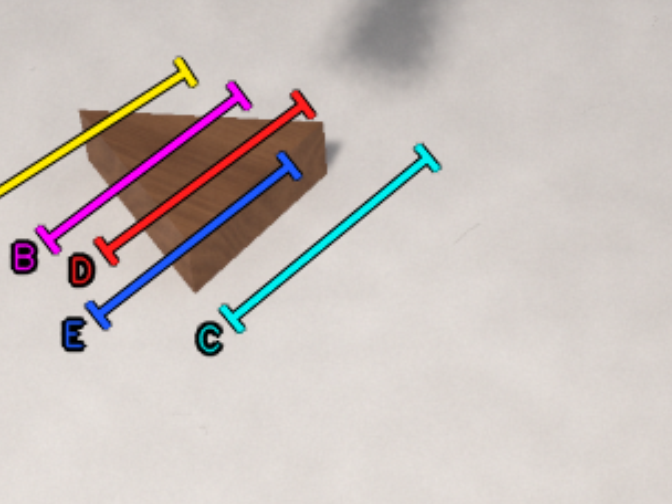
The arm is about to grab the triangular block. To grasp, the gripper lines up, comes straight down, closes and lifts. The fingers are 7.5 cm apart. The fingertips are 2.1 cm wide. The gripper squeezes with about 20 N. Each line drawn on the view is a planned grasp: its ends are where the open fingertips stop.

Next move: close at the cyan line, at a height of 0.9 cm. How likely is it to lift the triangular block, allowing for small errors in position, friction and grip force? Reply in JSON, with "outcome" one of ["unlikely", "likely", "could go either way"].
{"outcome": "unlikely"}
